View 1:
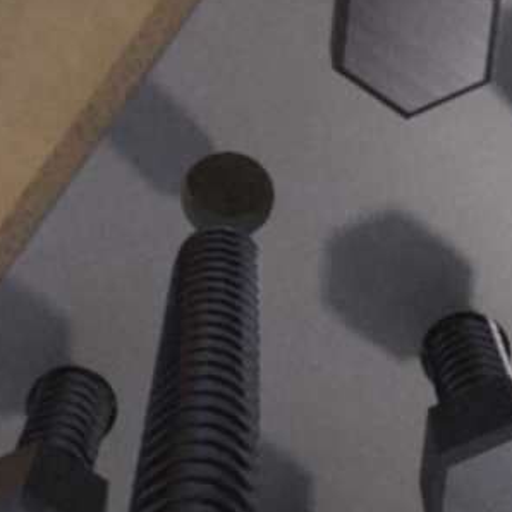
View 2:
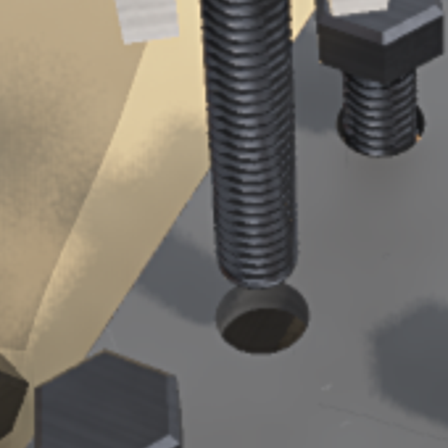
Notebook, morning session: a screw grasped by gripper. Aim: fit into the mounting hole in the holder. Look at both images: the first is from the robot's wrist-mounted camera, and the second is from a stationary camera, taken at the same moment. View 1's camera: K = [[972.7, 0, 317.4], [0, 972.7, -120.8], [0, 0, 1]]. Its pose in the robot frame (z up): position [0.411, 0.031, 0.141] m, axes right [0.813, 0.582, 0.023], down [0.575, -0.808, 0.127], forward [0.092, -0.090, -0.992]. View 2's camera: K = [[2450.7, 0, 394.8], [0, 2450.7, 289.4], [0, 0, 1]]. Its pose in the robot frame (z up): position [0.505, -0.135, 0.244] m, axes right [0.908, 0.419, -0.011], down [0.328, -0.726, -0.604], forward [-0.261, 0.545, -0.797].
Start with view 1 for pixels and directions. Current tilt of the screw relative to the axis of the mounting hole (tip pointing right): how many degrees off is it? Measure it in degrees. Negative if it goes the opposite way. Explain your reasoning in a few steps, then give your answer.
Tip at (218, 263)
20 mm back along its center line: (203, 415)
If it were straight, that would be at (195, 414)
The difference has a component of 7.8 px right
At about 14.52 px/mm, that's 7.8 / 14.52 = 0.5 mm
Its back end leans asin(0.5 / 20) = 1° that way, so its tip points left
So: -1
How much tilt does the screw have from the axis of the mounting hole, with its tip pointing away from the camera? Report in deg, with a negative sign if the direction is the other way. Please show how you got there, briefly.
If it were straight, the screw would be seen about 29° from end-on
It's seen about 29° from end-on
Its back end leans 29 - 29 = 0°
So: 0
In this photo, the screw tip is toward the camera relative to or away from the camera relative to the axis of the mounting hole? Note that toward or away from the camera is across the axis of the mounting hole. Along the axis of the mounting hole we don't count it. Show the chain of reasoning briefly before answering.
View 1: tip at (218, 263), mounting hole at (227, 196)
View 2: tip at (257, 259), mounting hole at (262, 316)
Let g be the gap along the axis, d the offset away from view 1's camera, and s the offset to the right in view 1
s ≈ 0.1 mm
In view 1 it looks 5.7 mm out along the axis: 0.43 g + 0.9 d = 5.7
In view 2 it looks 5.5 mm out along the axis: 0.6 g - 0.8 d - 0.06 s = 5.5
Solving: g = 10.8 mm, d = 1.2 mm
So: away
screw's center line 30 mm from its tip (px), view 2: (247, 45)
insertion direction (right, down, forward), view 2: [0.01, 0.60, 0.80]
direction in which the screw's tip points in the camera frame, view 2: [-0.02, 0.60, 0.80]
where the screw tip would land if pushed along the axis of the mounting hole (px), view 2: (263, 326)
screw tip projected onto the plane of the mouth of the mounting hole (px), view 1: (226, 208)
